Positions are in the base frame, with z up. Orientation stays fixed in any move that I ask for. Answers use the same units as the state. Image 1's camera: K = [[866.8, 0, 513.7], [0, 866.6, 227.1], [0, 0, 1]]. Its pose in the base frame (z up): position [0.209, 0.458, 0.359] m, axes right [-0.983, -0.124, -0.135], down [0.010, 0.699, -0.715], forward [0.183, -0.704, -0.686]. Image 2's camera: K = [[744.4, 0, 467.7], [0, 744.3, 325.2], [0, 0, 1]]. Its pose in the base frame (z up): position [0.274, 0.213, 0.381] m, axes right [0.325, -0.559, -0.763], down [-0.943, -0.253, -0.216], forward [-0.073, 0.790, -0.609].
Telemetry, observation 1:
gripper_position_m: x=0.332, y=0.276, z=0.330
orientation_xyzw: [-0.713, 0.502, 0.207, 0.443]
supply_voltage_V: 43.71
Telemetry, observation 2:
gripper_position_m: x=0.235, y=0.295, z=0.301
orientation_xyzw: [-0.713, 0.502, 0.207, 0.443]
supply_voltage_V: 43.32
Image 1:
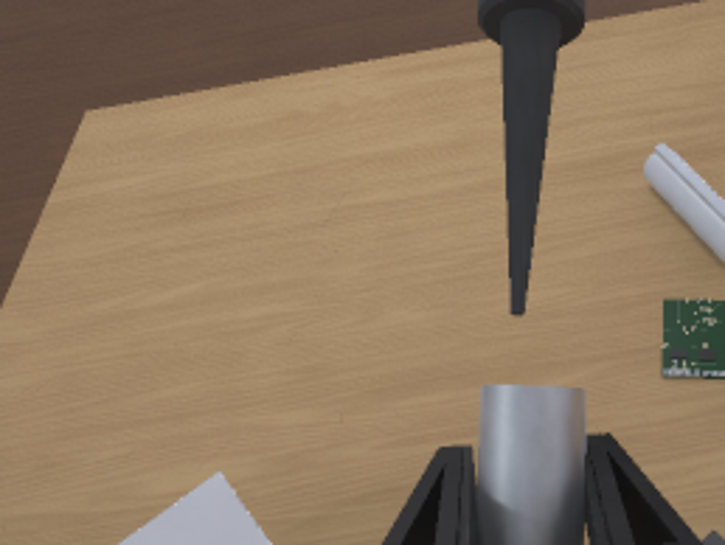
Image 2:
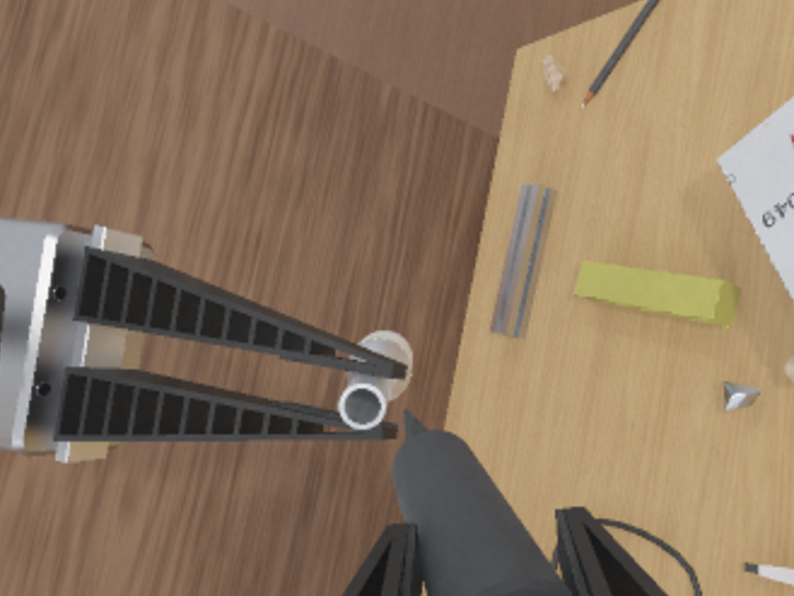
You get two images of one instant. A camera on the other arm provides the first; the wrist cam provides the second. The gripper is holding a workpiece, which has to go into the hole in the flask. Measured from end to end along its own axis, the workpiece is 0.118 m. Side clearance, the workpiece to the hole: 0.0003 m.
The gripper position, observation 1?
x=0.332, y=0.276, z=0.330
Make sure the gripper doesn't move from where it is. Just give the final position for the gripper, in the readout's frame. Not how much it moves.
x=0.235, y=0.295, z=0.301
